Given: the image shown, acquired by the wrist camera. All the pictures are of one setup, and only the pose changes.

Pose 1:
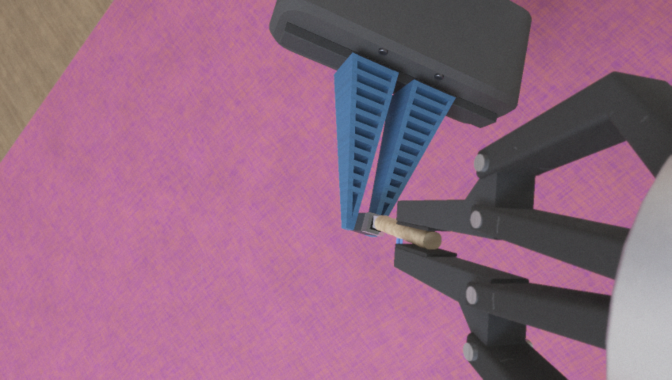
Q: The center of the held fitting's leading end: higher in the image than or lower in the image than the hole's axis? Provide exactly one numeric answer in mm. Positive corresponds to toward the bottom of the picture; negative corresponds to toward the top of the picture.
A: -1.4
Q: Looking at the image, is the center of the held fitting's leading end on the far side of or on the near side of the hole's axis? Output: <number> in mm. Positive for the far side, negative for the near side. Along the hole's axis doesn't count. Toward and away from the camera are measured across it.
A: -0.9
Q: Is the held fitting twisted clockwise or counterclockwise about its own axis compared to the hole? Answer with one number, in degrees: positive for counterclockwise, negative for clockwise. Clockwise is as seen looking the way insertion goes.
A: 13.8
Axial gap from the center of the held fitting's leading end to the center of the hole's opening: 3.6 mm

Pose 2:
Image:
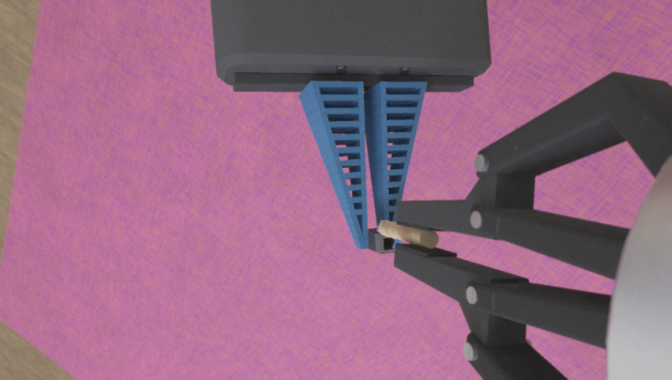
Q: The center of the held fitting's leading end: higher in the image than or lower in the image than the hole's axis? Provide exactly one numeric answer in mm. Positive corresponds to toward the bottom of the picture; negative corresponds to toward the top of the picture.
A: -6.5
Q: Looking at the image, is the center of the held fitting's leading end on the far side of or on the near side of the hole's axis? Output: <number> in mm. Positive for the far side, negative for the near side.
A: -8.7
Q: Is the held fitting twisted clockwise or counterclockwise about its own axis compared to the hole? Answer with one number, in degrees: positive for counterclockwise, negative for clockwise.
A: -28.9
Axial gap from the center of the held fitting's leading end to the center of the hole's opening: 6.8 mm

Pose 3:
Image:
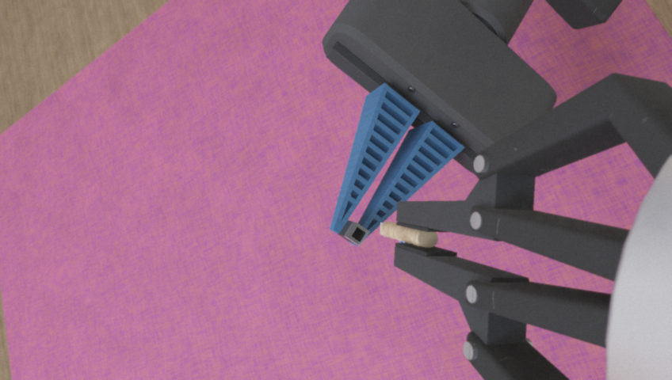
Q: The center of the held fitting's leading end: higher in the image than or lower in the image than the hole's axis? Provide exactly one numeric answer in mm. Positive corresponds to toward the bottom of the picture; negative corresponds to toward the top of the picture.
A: -6.6
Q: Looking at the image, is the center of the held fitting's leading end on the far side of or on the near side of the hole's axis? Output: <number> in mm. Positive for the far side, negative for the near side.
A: 1.7
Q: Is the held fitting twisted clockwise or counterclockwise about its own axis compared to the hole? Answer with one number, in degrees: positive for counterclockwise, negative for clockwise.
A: 31.7
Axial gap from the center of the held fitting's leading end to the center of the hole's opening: 28.7 mm

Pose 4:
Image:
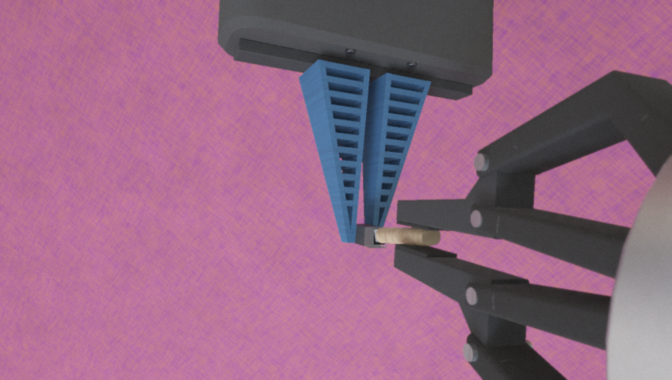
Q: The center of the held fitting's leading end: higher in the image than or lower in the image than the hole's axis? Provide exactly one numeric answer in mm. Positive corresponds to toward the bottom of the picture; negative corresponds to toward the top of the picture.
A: -1.6
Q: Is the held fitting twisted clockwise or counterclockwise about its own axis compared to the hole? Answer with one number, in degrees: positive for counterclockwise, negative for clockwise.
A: 8.9
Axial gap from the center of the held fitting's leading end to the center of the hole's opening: 0.7 mm

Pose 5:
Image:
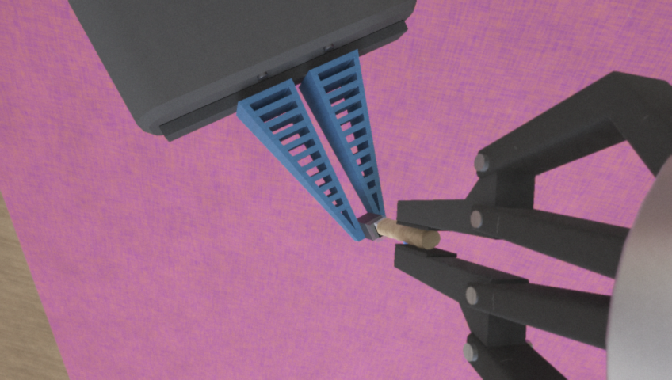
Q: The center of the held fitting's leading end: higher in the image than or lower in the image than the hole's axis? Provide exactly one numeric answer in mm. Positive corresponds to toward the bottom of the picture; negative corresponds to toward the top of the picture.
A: -1.6
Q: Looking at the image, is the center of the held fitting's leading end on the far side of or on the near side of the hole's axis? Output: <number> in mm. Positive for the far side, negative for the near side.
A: -1.5
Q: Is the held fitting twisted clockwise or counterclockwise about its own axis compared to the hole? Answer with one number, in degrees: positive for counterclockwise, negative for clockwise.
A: -0.1
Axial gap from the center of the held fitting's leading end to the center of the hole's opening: 0.8 mm

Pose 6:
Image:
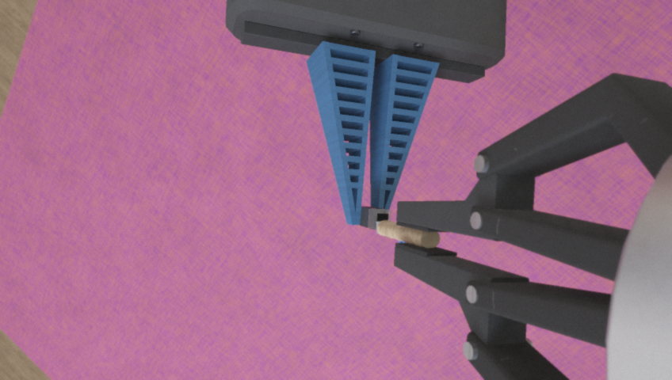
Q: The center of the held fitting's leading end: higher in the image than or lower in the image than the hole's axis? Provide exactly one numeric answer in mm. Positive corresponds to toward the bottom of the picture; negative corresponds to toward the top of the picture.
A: 3.4
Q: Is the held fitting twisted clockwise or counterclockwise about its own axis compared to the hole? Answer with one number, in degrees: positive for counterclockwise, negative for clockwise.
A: 6.0
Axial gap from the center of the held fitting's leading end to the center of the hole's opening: 0.3 mm

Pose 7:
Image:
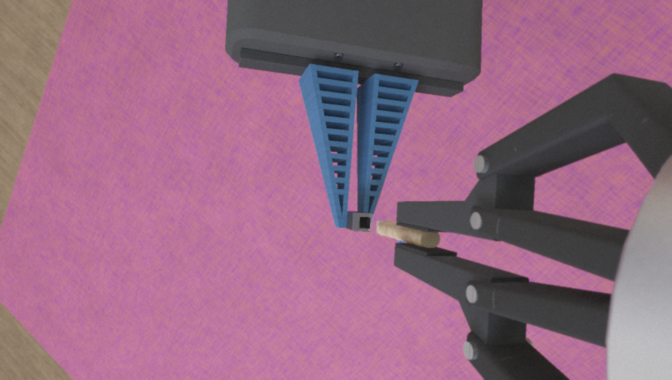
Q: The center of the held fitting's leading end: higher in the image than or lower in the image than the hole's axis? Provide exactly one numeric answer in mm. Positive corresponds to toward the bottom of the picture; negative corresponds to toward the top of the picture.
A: 0.0
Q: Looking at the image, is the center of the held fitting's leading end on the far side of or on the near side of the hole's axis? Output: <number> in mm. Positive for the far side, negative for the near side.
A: 0.0
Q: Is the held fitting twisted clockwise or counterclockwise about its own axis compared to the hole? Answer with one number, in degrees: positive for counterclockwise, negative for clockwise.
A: 0.0
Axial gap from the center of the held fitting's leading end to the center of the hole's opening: 22.0 mm
